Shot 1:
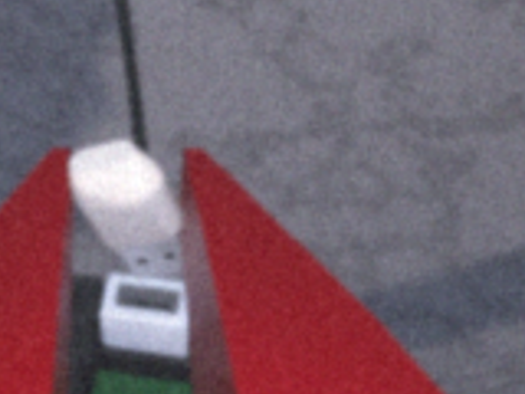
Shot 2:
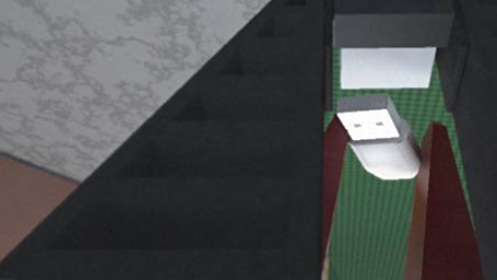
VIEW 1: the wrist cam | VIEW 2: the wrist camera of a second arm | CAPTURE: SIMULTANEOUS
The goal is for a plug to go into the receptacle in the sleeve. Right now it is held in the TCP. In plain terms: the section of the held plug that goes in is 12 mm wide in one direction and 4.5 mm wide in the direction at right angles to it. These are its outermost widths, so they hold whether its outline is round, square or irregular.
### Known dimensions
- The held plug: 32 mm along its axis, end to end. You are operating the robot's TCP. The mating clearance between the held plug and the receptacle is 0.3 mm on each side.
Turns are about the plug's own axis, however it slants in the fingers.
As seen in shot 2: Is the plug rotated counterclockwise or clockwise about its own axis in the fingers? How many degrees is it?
Counterclockwise, 3.8°
